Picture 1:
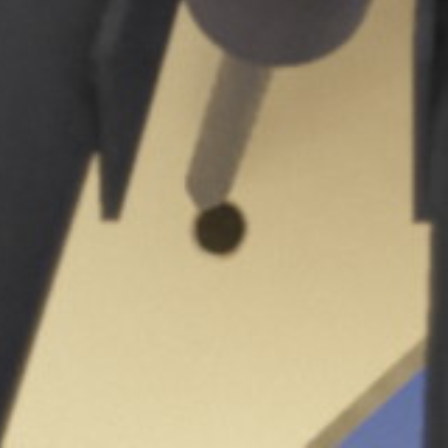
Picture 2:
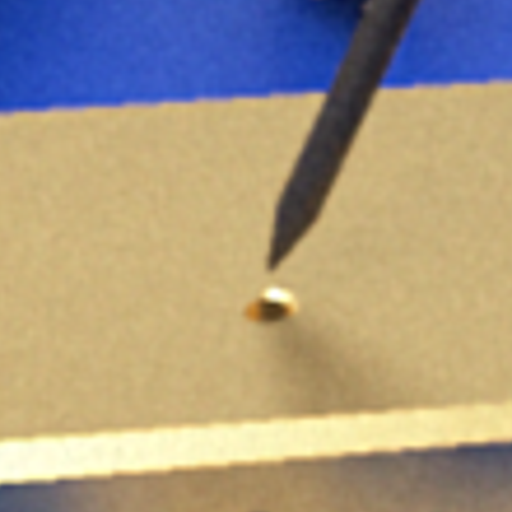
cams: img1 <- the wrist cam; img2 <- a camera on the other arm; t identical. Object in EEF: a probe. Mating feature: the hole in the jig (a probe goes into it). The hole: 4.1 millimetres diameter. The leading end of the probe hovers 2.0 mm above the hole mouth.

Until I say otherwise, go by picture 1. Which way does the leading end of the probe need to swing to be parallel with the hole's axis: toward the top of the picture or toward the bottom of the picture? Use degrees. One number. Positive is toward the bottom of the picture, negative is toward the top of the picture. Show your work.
Leading end at [200, 208]
30 mm back along its center line: [251, 50]
If it were straight, that would be at [136, 280]
The difference has a component of 221.4 px toward the top of the picture
At about 16.12 px/mm, that's 221.4 / 16.12 = 13.7 mm
Its tail end leans asin(13.7 / 30) = 27° that way, so its leading end points toward the bottom of the picture
Final answer: -27

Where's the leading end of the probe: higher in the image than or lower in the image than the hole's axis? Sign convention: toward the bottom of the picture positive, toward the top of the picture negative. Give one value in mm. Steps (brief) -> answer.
Leading end at [200, 208], hole at [219, 229]
Gap along the axis ≈ 2.0 mm
Pushed straight in, it lands at [203, 204]
Its miss has a component of 25.1 px toward the top of the picture
Scale that way ≈ 13.33 px/mm
Offset = 25.1 / 13.33 = 1.9 mm
Final answer: -1.9

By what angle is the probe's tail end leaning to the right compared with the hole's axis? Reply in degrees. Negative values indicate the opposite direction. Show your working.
Leading end at [200, 208]
30 mm back along its center line: [251, 50]
If it were straight, that would be at [136, 280]
The difference has a component of 99.3 px to the right
At about 15.19 px/mm, that's 99.3 / 15.19 = 6.5 mm
Its tail end leans asin(6.5 / 30) = 13° that way, so its leading end points to the left
Final answer: 13

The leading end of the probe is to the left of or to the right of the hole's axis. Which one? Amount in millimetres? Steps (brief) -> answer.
Leading end at [200, 208], hole at [219, 229]
Gap along the axis ≈ 2.0 mm
Pushed straight in, it lands at [203, 204]
Its miss has a component of 16.0 px to the left
Scale that way ≈ 12.48 px/mm
Offset = 16.0 / 12.48 = 1.3 mm
Final answer: 1.3 mm left
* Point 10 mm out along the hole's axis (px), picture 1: [202, 251]
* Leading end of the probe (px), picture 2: [269, 271]
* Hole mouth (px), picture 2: [268, 307]
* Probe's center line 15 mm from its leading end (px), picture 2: [343, 112]
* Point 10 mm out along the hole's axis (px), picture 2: [261, 202]
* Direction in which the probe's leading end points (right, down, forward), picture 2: [-0.43, 0.89, 0.14]
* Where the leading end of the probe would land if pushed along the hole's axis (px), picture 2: [270, 292]

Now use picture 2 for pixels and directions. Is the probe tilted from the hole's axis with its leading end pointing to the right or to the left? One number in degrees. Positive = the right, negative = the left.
-28

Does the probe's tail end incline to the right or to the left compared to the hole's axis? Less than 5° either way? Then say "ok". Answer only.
Right
